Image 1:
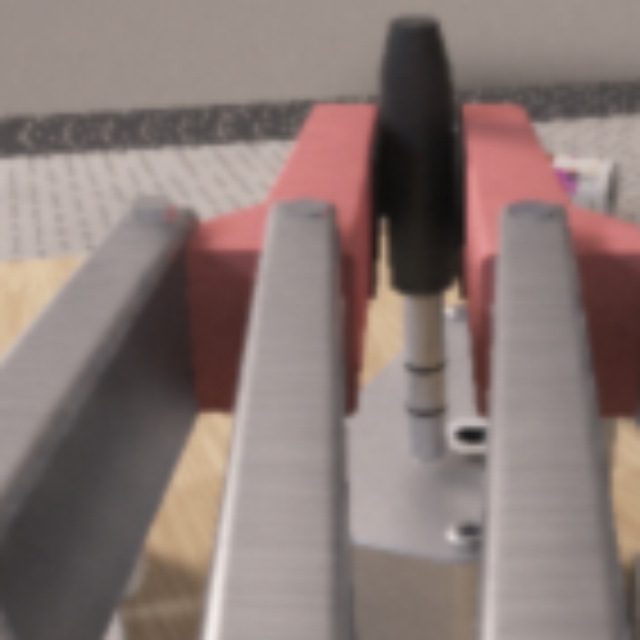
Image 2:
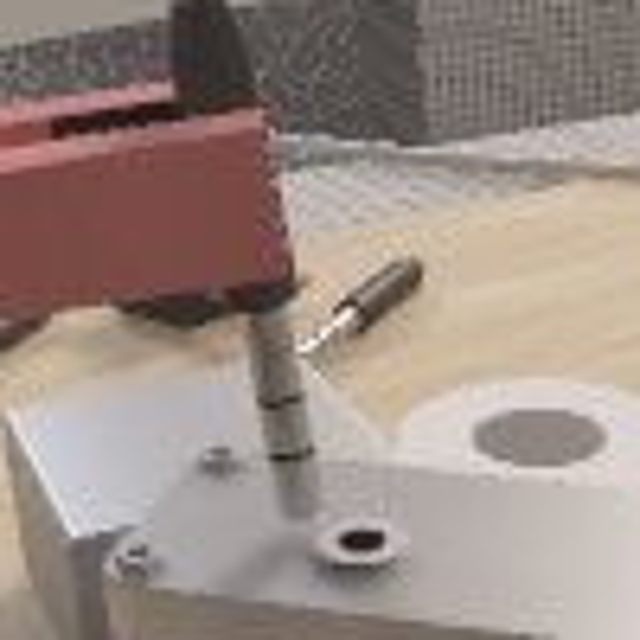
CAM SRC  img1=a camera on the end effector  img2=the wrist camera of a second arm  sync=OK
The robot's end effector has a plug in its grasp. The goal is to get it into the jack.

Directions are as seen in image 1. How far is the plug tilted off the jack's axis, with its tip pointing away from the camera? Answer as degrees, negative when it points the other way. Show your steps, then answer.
If it were straight, the plug would be seen about 61° from end-on
It's seen about 55° from end-on
Its rear end leans 61 - 55 = 6° toward the camera, so its tip points away from the camera
=> 6
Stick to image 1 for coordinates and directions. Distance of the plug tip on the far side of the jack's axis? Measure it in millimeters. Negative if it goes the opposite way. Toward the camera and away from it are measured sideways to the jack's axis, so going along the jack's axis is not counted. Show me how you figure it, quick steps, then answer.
Image 1: tip at (428, 454), jack at (474, 435)
Image 2: tip at (303, 514), jack at (362, 540)
Let g be the gap along the axis, d the offset away from image 1's camera, and s the offset to the right in image 1
s ≈ -7.2 mm
In image 1 it looks -3.2 mm out along the axis: 0.89 g + 0.46 d + 0.01 s = -3.2
In image 2 it looks -7.5 mm across the axis (right is positive): 1.0 d + 0.01 s = -7.5
Solving: g = 0.3 mm, d = -7.4 mm
=> -7.4
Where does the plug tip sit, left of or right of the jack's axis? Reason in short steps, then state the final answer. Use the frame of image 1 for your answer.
Tip at (428, 454), jack at (474, 435)
Gap along the axis ≈ 0.4 mm
Pushed straight in, it lands at (427, 456)
Its miss has a component of 46.1 px left
Scale that way ≈ 6.38 px/mm
Offset = 46.1 / 6.38 = 7.2 mm
=> left
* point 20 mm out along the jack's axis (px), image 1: (477, 321)
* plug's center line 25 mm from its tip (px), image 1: (423, 312)
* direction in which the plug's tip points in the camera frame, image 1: [0.03, 0.97, 0.26]
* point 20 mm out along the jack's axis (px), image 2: (354, 395)
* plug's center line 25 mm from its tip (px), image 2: (268, 335)
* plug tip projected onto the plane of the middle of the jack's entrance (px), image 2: (303, 517)
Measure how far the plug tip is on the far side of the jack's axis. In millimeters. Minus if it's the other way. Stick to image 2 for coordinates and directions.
7.3
